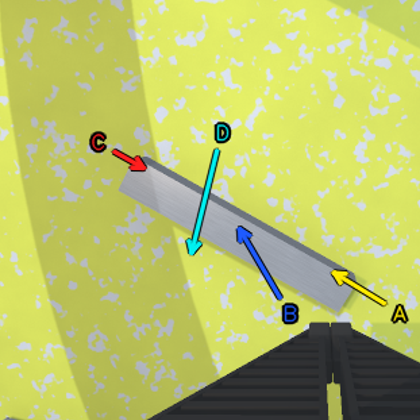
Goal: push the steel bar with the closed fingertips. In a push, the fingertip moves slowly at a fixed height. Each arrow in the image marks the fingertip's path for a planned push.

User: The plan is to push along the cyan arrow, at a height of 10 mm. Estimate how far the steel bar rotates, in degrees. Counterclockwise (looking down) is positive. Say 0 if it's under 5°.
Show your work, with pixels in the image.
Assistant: The push goes from (217, 150) to (191, 252).
In the image, it goes mostly down.
The center of mass is at (242, 233).
The push's line passes left of the center of mass.
Pushing down, left of the center of mass, turns it counterclockwise.
Answer: 32
